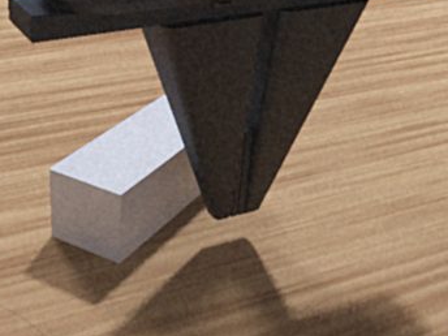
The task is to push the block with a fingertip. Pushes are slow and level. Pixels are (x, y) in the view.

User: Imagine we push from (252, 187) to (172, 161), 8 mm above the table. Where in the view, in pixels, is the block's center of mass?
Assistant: (145, 170)

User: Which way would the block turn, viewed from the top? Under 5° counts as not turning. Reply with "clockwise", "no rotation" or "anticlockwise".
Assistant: anticlockwise
